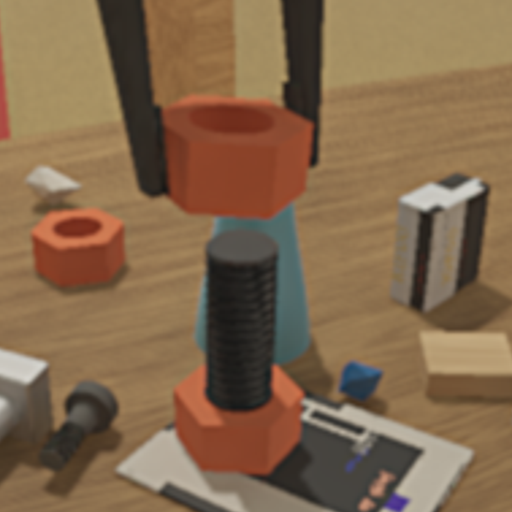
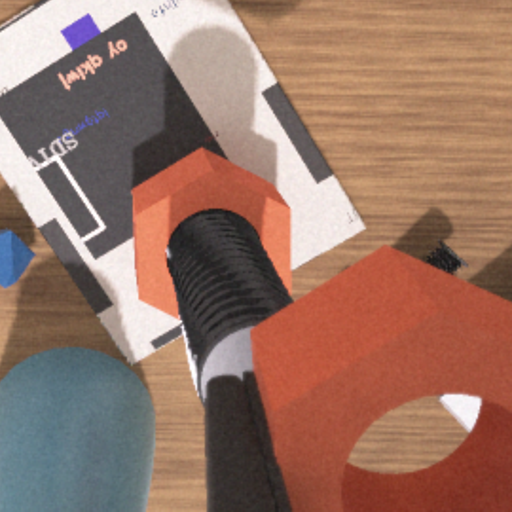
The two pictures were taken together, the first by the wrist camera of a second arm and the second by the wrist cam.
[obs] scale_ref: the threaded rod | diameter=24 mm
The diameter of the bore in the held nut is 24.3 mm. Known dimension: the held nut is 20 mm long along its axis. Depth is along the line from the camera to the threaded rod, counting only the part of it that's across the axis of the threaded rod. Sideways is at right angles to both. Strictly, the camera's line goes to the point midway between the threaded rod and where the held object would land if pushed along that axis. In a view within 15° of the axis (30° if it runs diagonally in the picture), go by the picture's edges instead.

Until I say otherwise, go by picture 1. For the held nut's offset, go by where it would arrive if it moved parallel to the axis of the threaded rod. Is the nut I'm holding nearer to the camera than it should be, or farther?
It's nearer than it should be.

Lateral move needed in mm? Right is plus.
4.5 mm

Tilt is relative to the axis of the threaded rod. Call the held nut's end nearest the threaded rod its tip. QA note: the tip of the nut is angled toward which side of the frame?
Left

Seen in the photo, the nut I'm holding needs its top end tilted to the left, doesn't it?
Yes
